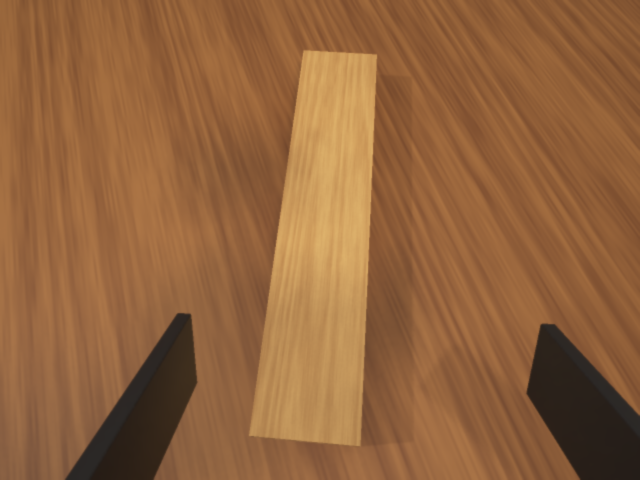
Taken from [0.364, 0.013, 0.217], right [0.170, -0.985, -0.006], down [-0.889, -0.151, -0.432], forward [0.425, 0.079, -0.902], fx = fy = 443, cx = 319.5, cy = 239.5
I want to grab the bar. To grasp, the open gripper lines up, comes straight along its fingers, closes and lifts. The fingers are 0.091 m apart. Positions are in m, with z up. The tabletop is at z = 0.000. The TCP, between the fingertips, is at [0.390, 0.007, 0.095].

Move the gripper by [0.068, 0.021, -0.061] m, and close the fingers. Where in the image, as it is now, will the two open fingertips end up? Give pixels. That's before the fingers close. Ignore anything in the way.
[228, 224] and [424, 229]

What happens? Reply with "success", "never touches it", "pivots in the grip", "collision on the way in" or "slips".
slips

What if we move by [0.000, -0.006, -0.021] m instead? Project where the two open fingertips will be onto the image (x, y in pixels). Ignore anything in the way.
[231, 365] and [522, 374]

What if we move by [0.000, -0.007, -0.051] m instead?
[248, 379] and [492, 387]
